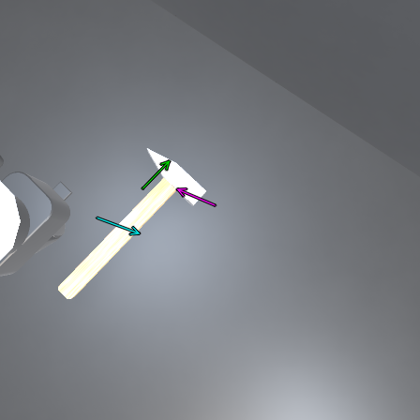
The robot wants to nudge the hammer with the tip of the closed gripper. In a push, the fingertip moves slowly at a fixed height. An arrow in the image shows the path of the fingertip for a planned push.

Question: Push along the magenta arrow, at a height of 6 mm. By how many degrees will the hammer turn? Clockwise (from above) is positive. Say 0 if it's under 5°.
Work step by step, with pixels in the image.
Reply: The push goes from [214, 205] to [177, 189].
In the image, it goes mostly left.
The center of mass is at [171, 186].
The push's line passes through the center of mass.
Pushing left, through the center of mass, slides it with almost no turn.
Answer: 0
